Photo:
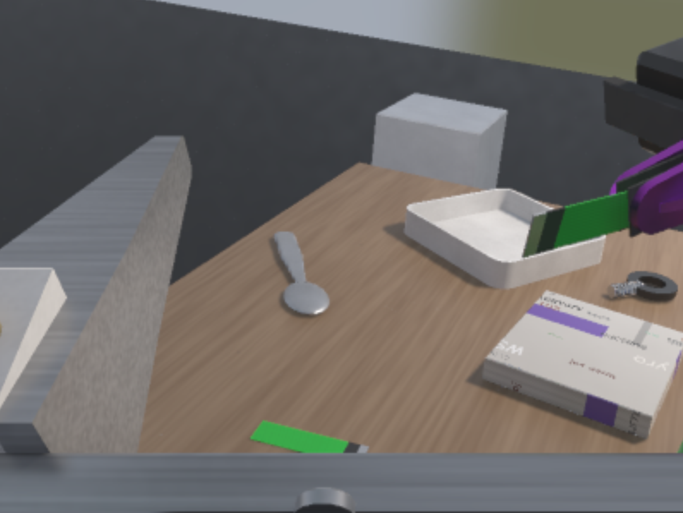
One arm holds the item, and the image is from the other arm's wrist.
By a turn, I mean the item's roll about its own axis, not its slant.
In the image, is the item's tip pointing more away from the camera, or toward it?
Toward
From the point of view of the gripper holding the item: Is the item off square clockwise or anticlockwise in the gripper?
Anticlockwise
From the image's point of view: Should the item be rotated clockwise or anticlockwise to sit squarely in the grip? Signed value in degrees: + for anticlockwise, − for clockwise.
16
